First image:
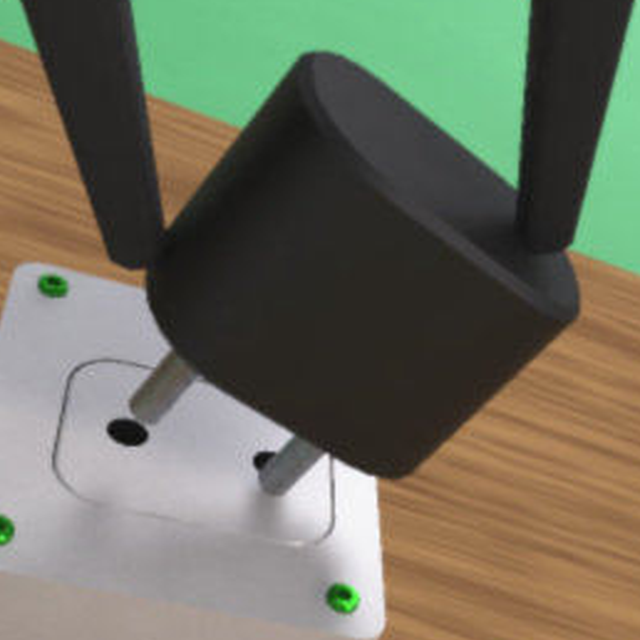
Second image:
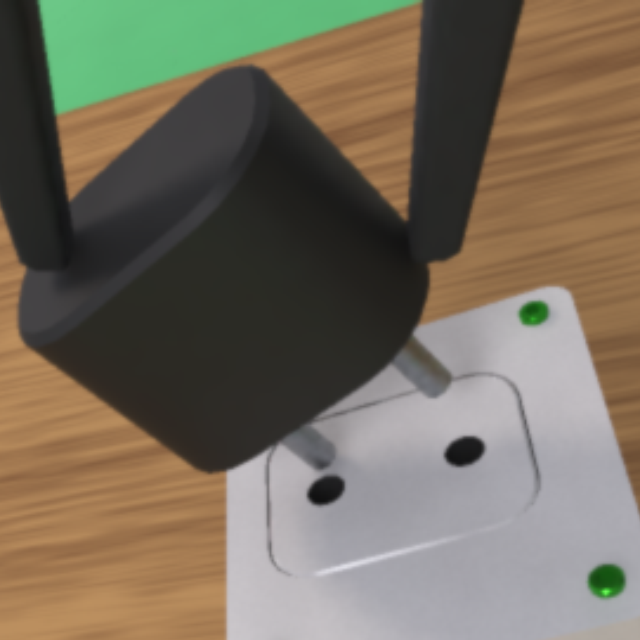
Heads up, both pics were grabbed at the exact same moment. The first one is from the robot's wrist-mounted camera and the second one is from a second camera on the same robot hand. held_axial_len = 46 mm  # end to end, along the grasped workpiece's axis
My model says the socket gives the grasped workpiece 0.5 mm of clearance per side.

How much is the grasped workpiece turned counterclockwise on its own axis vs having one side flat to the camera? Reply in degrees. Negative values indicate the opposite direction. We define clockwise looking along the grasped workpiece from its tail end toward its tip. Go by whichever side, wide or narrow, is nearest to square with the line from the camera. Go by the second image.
-27
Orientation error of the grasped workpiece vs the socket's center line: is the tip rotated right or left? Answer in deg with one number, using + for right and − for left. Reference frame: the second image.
21
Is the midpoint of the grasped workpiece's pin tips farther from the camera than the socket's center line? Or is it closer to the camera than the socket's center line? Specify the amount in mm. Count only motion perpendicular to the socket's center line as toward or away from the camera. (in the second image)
4.9 mm farther
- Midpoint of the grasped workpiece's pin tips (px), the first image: (207, 450)
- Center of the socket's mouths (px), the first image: (201, 448)
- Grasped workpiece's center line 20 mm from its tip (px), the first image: (305, 342)
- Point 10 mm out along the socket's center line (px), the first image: (219, 389)
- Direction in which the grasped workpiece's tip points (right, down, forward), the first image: [-0.64, 0.57, 0.52]
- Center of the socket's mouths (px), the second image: (394, 471)
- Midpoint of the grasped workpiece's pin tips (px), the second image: (381, 423)
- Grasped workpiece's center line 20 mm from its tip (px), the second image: (281, 336)
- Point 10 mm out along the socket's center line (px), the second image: (372, 417)
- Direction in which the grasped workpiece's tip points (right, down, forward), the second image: [0.66, 0.46, 0.59]
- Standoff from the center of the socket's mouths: 4.1 mm
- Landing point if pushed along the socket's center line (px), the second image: (390, 445)
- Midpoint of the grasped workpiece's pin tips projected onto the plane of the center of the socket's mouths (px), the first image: (199, 474)
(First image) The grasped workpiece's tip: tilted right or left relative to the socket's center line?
Left
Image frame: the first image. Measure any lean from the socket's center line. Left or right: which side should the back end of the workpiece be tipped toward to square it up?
Left
